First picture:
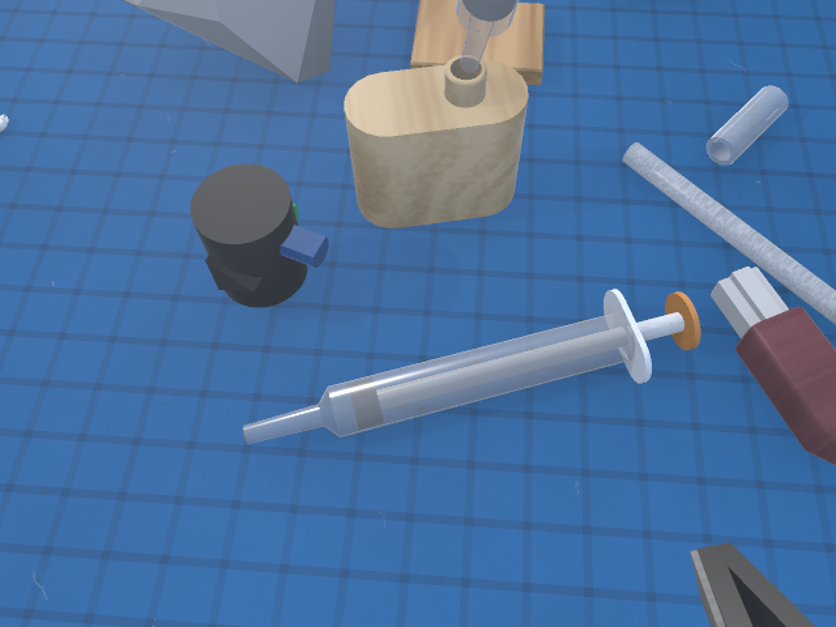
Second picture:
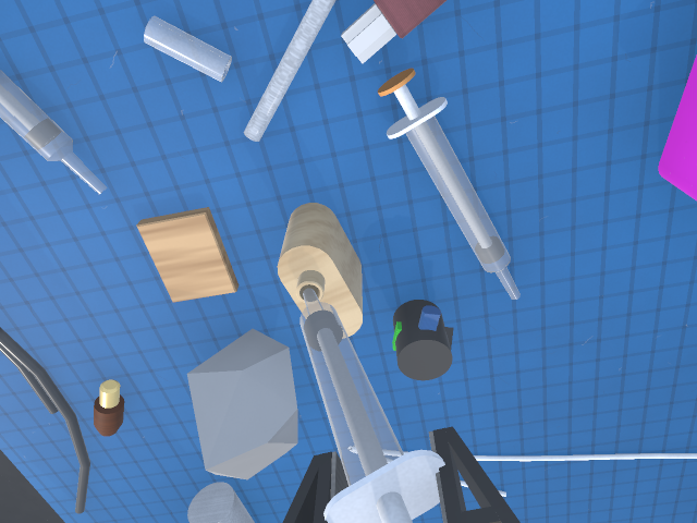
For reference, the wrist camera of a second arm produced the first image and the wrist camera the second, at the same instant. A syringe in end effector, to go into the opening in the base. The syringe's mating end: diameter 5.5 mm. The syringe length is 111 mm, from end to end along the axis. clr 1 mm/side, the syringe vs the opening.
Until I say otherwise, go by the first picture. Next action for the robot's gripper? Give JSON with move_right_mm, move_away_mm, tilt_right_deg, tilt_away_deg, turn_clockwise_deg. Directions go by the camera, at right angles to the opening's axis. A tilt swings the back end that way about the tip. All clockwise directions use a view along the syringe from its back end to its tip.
{"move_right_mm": -0.7, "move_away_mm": 0.0, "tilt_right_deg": -7, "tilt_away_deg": 16, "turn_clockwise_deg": 0}
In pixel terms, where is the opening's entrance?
(466, 68)
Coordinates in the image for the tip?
(469, 64)
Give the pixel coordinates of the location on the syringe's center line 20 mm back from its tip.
(483, 14)
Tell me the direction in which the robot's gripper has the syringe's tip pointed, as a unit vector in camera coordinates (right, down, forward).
[-0.10, 0.23, 0.97]
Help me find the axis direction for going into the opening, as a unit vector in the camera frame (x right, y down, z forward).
[0.01, 0.49, 0.87]
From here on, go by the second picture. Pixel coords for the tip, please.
(308, 293)
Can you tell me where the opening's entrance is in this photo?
(309, 293)
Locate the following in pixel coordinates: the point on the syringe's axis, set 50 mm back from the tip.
(337, 367)
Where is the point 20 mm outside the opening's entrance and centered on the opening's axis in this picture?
(305, 328)
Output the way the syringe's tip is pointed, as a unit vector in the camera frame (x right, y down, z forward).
[-0.23, -0.34, 0.91]
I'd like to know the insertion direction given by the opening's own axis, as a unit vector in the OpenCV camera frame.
[0.01, -0.52, 0.86]
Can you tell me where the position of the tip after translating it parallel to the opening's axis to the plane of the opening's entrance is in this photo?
(309, 291)
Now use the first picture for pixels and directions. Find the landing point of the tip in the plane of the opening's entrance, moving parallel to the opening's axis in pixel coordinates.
(469, 68)
